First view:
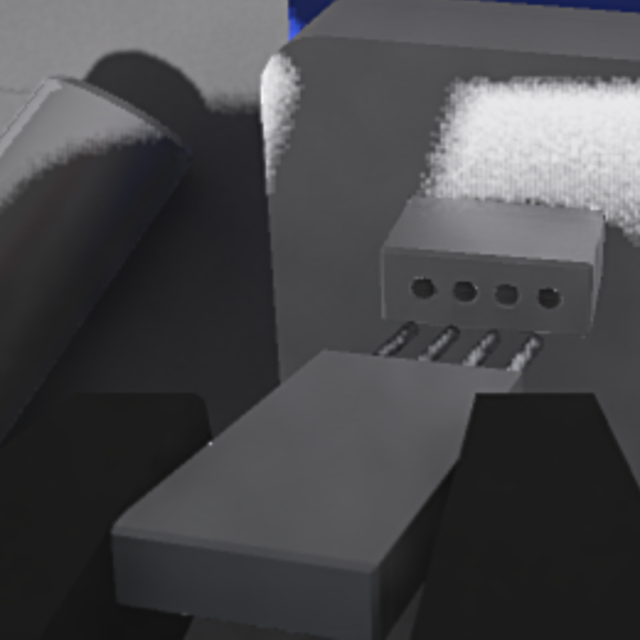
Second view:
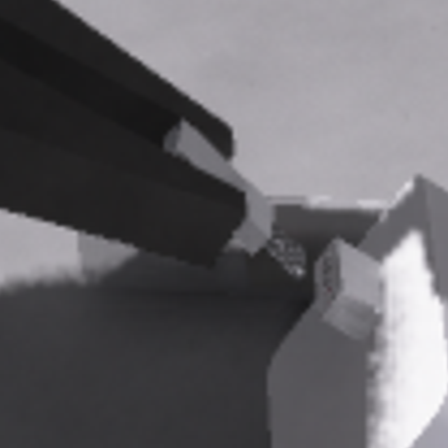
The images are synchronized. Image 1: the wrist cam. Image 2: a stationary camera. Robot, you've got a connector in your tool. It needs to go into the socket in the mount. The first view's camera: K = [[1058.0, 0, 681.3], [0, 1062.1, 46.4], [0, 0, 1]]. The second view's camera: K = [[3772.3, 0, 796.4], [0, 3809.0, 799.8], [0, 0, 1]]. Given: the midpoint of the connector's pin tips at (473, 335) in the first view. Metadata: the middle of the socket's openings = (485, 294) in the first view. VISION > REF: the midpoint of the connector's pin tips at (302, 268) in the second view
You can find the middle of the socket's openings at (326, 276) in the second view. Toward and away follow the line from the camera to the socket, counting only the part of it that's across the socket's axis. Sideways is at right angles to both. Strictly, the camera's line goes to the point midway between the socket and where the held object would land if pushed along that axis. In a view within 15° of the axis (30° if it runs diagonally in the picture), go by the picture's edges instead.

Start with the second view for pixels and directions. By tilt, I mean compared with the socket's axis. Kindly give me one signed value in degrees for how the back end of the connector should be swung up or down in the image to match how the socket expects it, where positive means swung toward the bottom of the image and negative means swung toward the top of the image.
+14°

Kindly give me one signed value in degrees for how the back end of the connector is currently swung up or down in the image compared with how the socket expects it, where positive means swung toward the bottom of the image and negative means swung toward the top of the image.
-14°

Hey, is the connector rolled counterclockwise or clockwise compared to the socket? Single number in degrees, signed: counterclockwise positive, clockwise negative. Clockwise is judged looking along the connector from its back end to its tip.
4

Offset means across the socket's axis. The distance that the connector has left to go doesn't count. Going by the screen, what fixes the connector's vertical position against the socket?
Bring it higher

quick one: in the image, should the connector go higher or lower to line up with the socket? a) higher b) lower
a
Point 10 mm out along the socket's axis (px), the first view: (457, 370)
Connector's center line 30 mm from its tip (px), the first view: (254, 571)
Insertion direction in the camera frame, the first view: [0.03, -0.34, 0.94]
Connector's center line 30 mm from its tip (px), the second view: (176, 147)
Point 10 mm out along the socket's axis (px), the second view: (278, 248)
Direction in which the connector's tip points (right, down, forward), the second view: [0.66, 0.63, 0.41]
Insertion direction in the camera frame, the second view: [0.77, 0.41, 0.48]
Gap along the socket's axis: 4 mm
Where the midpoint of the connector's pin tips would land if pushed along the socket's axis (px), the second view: (323, 280)
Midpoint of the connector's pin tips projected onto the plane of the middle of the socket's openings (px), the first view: (484, 305)
